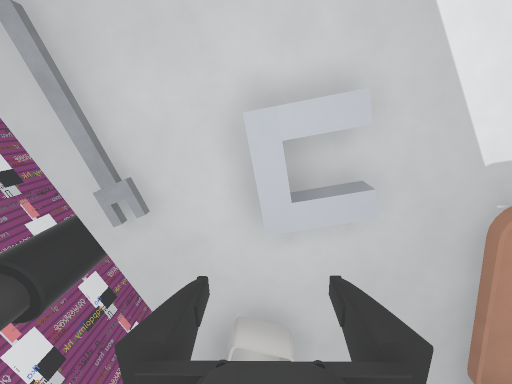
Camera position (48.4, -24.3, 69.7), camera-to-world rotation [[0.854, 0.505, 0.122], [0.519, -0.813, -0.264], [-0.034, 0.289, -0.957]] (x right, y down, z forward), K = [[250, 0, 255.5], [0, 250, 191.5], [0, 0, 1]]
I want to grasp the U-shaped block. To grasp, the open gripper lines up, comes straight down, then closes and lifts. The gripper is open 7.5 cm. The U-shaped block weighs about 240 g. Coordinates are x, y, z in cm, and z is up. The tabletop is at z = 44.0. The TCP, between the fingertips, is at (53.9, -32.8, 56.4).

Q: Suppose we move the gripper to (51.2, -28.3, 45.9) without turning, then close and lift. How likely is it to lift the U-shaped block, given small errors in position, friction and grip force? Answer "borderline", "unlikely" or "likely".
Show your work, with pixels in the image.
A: Open fingertips: (230, 169) and (307, 167)
Their height above the table: 1.9 cm
Way in: clear.
The fingers overlap it by 1.4 cm from their tips.
Width at the pads: 3.1 cm
Once gripped, the pads press on it about 10° from head-on.
Weight: about 240 g
Center of mass: (301, 166), 3.1 cm horizontally from the middle of where it's gripped
The pads can hold that.
Answer: likely

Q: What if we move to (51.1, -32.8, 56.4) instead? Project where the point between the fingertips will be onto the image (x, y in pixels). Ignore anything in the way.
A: (230, 264)

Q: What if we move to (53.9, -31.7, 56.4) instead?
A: (277, 272)
